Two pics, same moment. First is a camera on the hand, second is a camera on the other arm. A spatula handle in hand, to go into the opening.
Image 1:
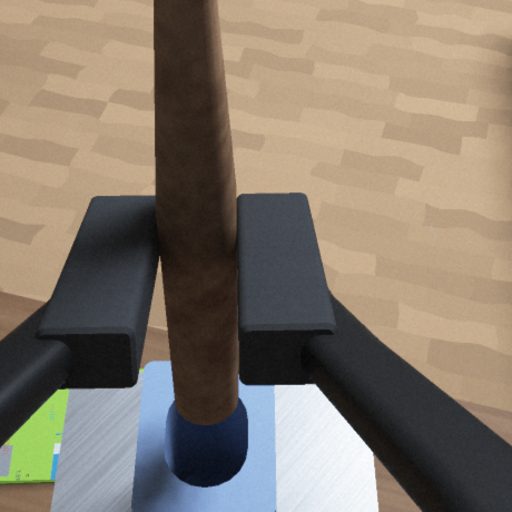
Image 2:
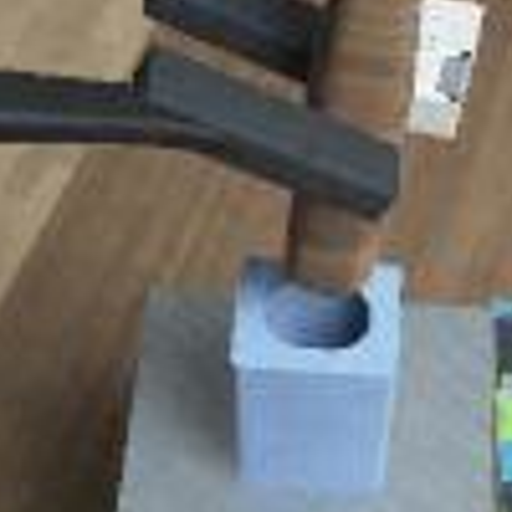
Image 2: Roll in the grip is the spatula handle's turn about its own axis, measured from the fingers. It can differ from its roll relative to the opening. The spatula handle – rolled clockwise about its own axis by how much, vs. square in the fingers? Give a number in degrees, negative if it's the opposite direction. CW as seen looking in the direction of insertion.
1.4
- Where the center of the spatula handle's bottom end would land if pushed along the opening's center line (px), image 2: (323, 318)
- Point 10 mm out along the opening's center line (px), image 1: (204, 406)
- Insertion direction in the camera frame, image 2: [-0.03, 0.49, 0.87]
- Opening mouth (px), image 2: (317, 315)
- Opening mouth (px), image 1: (206, 433)

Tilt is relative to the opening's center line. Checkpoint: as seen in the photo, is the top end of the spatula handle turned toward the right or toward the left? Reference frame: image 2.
right
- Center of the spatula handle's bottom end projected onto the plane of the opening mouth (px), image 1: (209, 428)
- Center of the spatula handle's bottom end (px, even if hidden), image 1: (207, 397)
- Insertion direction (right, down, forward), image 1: [0.00, 0.68, 0.73]
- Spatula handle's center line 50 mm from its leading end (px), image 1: (195, 187)
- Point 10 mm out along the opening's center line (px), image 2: (319, 282)

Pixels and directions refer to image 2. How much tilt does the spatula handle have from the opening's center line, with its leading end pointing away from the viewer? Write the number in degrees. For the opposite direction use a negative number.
0.1

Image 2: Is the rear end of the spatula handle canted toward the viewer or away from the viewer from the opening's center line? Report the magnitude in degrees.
Toward, 0.1°

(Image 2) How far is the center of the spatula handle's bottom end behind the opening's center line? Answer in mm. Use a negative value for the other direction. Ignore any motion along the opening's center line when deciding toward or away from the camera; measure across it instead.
-1
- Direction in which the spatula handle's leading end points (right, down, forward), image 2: [-0.10, 0.49, 0.87]
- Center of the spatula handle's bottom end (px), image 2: (325, 280)

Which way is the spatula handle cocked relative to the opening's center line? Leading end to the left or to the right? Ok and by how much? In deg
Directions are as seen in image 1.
Left, 0.4°
